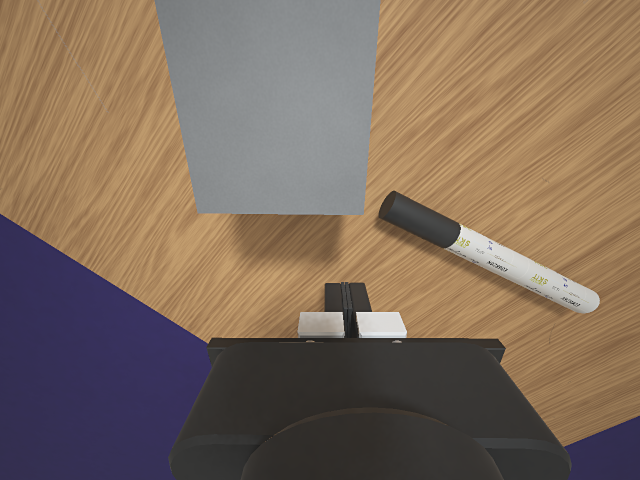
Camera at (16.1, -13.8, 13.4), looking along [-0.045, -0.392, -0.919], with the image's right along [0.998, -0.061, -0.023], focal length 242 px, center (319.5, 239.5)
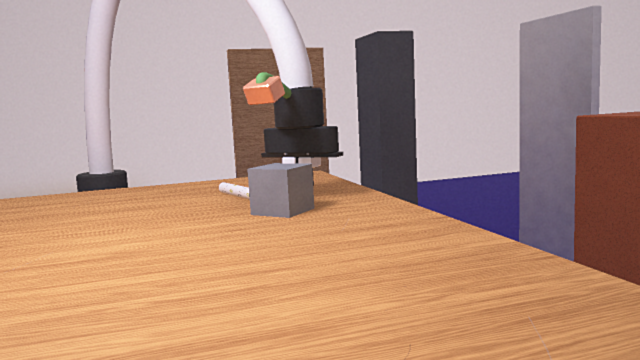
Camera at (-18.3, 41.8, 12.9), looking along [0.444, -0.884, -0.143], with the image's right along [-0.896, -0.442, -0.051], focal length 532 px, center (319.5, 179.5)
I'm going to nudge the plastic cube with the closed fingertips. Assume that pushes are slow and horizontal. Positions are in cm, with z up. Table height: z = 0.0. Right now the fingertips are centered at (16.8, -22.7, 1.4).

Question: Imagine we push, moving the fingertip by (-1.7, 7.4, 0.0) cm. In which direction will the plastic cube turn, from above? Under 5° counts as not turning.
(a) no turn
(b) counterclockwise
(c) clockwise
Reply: a

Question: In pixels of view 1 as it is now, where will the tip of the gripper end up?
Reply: (306, 171)

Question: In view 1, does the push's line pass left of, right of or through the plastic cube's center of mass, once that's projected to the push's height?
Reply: Through it

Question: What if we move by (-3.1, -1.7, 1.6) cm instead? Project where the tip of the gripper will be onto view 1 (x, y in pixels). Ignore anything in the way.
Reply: (292, 341)
